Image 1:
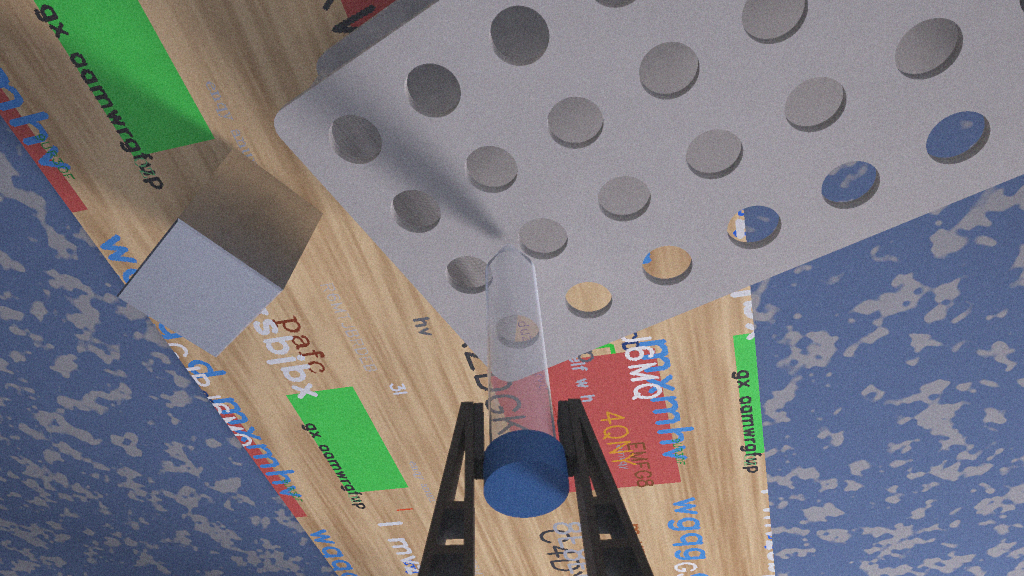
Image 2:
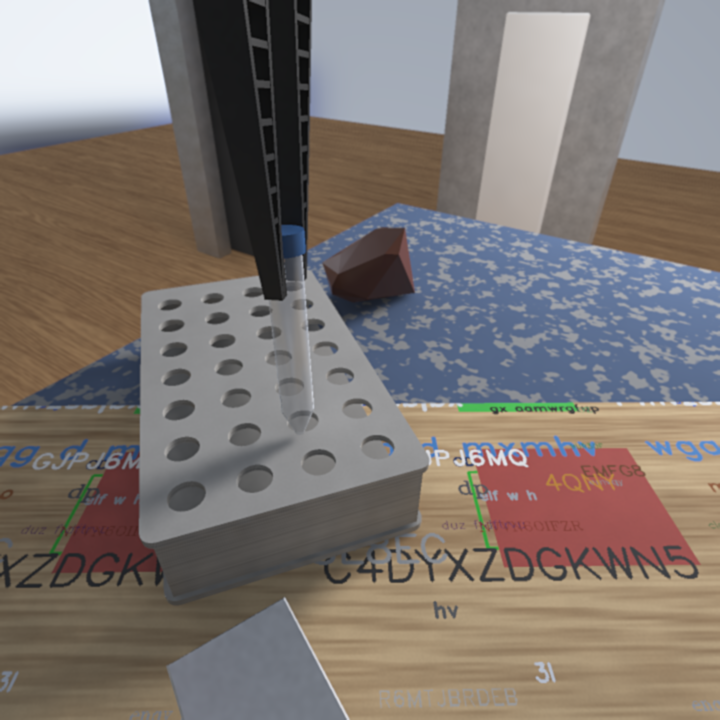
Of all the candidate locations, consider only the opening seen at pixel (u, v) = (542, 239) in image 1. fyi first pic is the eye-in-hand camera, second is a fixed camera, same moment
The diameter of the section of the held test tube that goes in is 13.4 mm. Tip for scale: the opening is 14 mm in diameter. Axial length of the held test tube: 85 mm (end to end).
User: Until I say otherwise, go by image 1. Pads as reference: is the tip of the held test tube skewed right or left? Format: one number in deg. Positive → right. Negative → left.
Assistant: 0

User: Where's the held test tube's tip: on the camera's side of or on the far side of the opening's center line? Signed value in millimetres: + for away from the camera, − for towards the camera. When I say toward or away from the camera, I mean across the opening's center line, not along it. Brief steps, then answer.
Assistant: Image 1: tip at (508,248), opening at (542,239)
Image 2: tip at (299,432), opening at (302,420)
Let g be the gap along the axis, d the offset away from image 1's camera, and s the offset to the right in image 1
s ≈ -9.2 mm
In image 1 it looks 3.4 mm out along the axis: 0.57 g + 0.82 d + 0.03 s = 3.4
In image 2 it looks -4.8 mm out along the axis: 0.74 g - 0.31 d + 0.6 s = -4.8
Solving: g = 2.2 mm, d = 2.9 mm
Answer: 2.9

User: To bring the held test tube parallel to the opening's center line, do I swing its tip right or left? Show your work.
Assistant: Tip at (508,248)
50 mm back along its center line: (517,366)
If it were straight, that would be at (489,376)
The difference has a component of 26.8 px right
At about 4.44 px/mm, that's 26.8 / 4.44 = 6.0 mm
Its rear end leans asin(6.0 / 50) = 7° that way, so its tip points left
Answer: right

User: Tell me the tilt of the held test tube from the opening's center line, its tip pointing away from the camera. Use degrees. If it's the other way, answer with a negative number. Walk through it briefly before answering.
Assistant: If it were straight, the held test tube would be seen about 36° from end-on
It's seen about 32° from end-on
Its rear end leans 36 - 32 = 4° towards the camera, so its tip points away from the camera
Answer: 4
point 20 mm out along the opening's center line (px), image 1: (538,283)
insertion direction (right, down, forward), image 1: [0.08, -0.63, 0.78]
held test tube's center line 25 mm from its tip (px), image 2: (295,381)
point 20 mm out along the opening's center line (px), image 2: (299,385)
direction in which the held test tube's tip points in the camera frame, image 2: [0.02, 0.88, 0.47]
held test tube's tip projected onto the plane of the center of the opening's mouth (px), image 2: (300,436)
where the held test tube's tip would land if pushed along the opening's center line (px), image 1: (509,244)

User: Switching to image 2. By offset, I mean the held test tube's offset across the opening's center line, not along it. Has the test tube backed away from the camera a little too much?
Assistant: No

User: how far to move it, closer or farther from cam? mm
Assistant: farther, 9.5 mm
